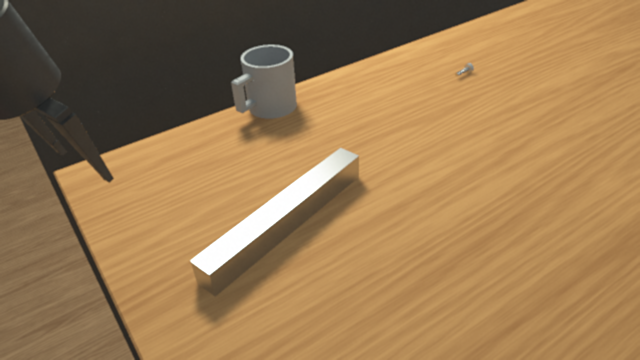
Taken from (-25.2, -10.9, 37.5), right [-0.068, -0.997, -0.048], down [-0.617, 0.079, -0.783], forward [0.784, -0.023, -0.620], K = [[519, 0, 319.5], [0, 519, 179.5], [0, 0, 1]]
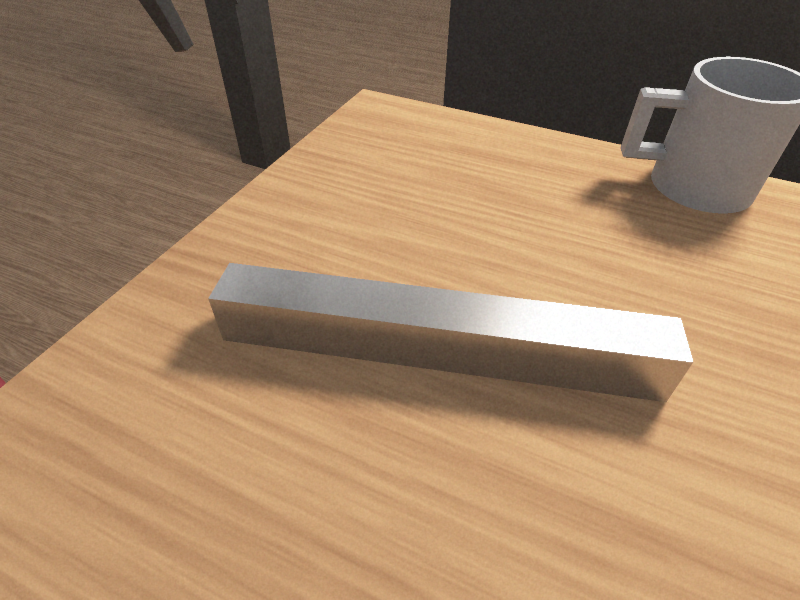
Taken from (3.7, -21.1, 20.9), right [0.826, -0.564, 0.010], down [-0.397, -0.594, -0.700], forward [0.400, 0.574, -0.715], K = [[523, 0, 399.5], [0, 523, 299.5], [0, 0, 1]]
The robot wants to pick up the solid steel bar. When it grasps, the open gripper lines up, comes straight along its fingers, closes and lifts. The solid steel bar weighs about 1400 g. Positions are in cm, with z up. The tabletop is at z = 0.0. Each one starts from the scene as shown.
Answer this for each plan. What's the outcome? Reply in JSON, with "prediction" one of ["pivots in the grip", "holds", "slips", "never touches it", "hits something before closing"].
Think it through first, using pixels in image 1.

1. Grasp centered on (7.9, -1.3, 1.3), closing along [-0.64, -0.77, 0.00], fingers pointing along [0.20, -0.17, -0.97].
Open fingertips: (188, 259) and (236, 288)
Their height above the table: 1.3 cm
Way in: clear.
The fingers overlap it by 1.9 cm from their tips.
Width at the pads: 2.6 cm
Once gripped, the pads press on it about 5° from head-on.
Weight: about 1400 g
Center of mass: (285, 213)
That's more twist than the pads can resist.
Answer: {"prediction": "pivots in the grip"}

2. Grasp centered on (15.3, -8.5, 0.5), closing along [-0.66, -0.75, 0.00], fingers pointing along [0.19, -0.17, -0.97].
Open fingertips: (266, 208) and (311, 231)
Their height above the table: 0.5 cm
Way in: clear.
The fingers overlap it by 2.8 cm from their tips.
Width at the pads: 2.6 cm
Once gripped, the pads press on it head-on.
Weight: about 1400 g
Center of mass: (285, 213)
The pads can hold that.
Answer: {"prediction": "holds"}
